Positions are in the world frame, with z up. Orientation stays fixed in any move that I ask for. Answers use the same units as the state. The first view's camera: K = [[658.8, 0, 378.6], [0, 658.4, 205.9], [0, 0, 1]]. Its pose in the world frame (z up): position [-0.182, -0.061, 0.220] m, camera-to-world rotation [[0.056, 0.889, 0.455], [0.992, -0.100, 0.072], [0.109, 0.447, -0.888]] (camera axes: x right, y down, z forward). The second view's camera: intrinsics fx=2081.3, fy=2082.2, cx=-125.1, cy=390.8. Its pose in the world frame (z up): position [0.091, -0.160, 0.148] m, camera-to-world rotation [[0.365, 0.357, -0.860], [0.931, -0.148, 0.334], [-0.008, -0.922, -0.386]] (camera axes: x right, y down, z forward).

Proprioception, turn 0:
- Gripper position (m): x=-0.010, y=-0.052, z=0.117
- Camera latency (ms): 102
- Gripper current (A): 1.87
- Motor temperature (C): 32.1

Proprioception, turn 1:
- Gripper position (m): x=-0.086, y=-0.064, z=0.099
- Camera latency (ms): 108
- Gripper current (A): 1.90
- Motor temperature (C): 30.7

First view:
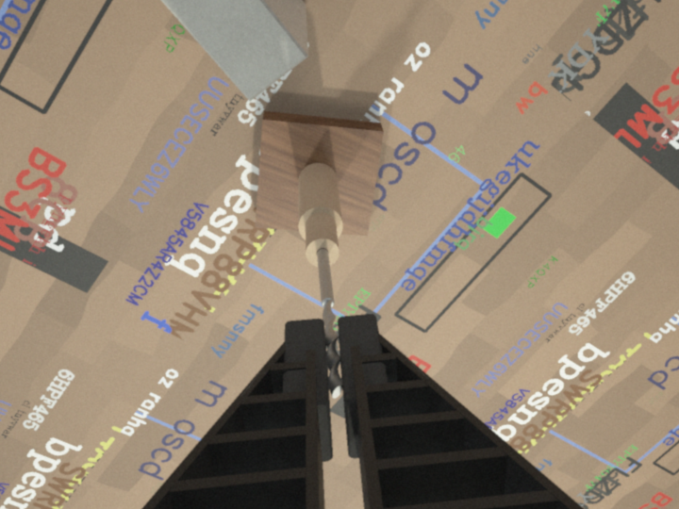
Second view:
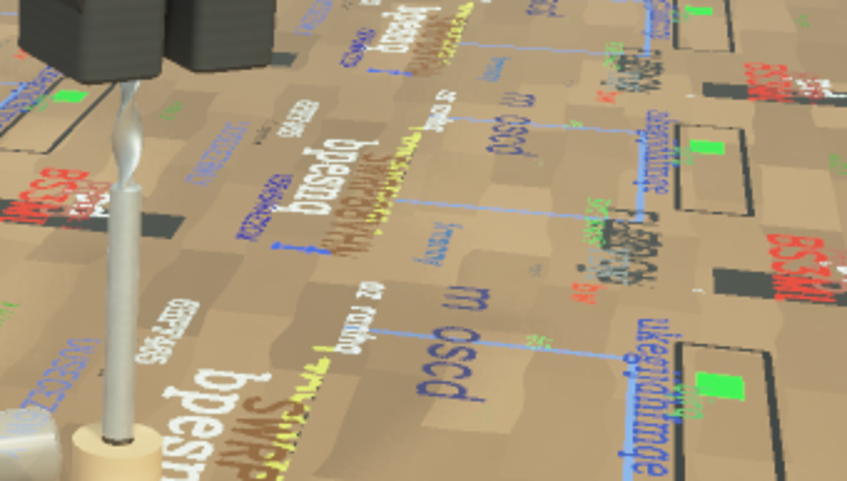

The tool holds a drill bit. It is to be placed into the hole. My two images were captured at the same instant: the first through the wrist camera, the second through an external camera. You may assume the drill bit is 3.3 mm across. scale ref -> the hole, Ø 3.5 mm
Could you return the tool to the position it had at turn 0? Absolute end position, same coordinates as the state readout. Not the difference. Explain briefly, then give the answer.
Now at x=-0.086, y=-0.064, z=0.099
Move by x=0.076, y=0.012, z=0.018
x: -0.086 + 0.076 = -0.010
y: -0.064 + 0.012 = -0.052
z: 0.099 + 0.018 = 0.117
Final answer: x=-0.010, y=-0.052, z=0.117
